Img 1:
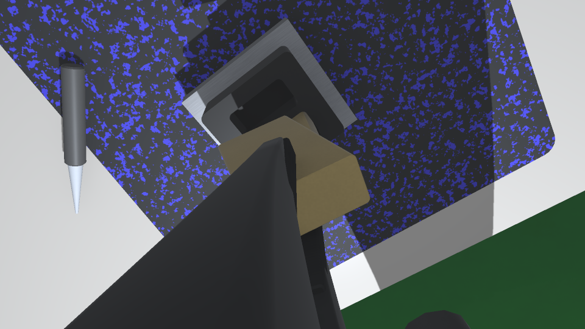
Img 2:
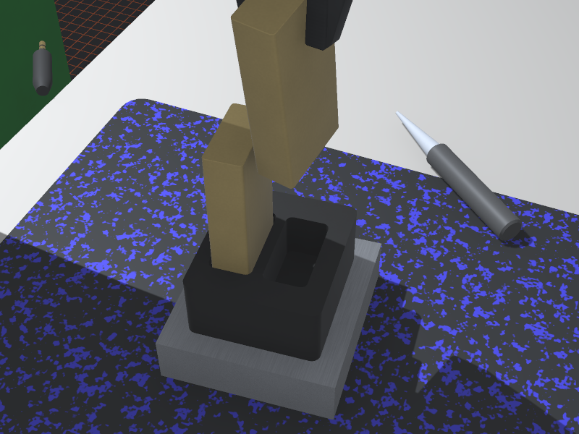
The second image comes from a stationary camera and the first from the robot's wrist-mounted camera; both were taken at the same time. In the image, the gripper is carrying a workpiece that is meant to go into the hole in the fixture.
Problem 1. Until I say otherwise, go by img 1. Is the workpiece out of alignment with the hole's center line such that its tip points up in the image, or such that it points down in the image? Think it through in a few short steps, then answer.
Tip at (259, 145)
50 mm back along its center line: (288, 179)
If it were straight, that would be at (261, 198)
The difference has a component of 16.6 px up in the image
At about 2.89 px/mm, that's 16.6 / 2.89 = 5.7 mm
Its tail end leans asin(5.7 / 50) = 7° that way, so its tip points down in the image
Answer: down
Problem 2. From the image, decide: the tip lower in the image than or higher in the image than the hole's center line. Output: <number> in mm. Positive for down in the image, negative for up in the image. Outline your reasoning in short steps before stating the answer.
Tip at (259, 145), hole at (263, 110)
Gap along the axis ≈ 47.3 mm
Pushed straight in, it lands at (257, 116)
Its miss has a component of 5.8 px down in the image
Scale that way ≈ 1.85 px/mm
Offset = 5.8 / 1.85 = 3.1 mm
Answer: +3.1
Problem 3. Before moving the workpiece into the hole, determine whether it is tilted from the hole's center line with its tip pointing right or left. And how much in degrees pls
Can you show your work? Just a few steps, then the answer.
Tip at (259, 145)
50 mm back along its center line: (288, 179)
If it were straight, that would be at (261, 198)
The difference has a component of 27.6 px right
At about 3.19 px/mm, that's 27.6 / 3.19 = 8.7 mm
Its tail end leans asin(8.7 / 50) = 10° that way, so its tip points left
Answer: 10 degrees left
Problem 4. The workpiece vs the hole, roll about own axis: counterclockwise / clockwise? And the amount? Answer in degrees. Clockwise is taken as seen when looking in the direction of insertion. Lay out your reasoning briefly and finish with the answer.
Across its tip, its midline runs from (224, 161) to (292, 130)
Matched to the hole, that would run from (229, 169) to (287, 121)
So it's rolled about 16° clockwise
Answer: 16 degrees clockwise
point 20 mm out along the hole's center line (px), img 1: (264, 120)
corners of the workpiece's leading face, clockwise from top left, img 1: (217, 145), (286, 114), (298, 145), (231, 176)
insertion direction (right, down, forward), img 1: [-0.09, -0.38, 0.92]
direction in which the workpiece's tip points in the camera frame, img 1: [-0.26, -0.26, 0.93]
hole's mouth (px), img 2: (296, 250)
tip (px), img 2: (298, 149)
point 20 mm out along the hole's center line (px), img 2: (296, 213)
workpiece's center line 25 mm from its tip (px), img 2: (293, 102)
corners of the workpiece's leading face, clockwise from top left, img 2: (304, 110), (340, 125), (292, 190), (255, 173)
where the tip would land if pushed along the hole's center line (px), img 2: (298, 242)
